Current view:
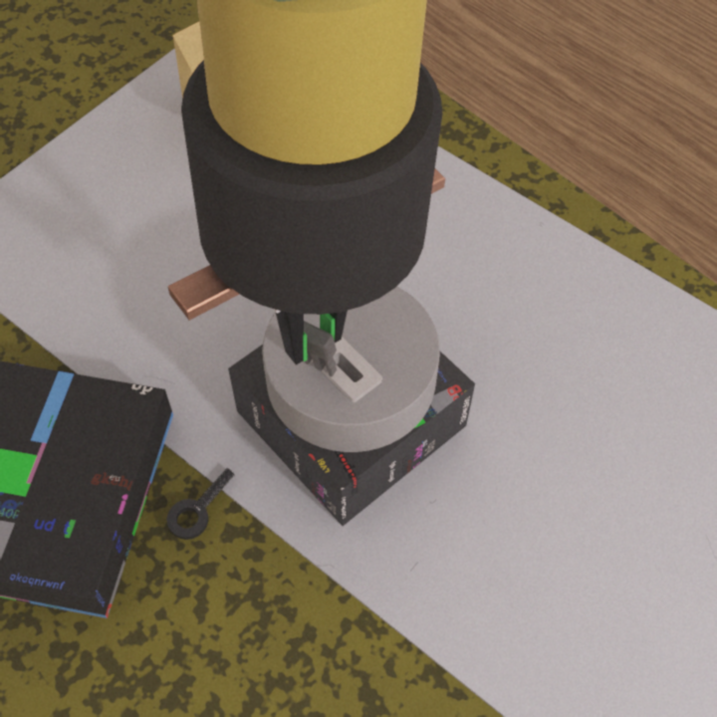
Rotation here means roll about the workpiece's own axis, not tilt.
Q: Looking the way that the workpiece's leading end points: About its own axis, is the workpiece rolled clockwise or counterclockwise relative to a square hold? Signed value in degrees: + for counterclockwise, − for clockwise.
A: 24

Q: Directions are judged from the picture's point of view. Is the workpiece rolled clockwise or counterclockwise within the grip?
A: counterclockwise

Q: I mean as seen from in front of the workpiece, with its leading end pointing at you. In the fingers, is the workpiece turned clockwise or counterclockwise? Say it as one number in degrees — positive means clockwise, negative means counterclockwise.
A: 24
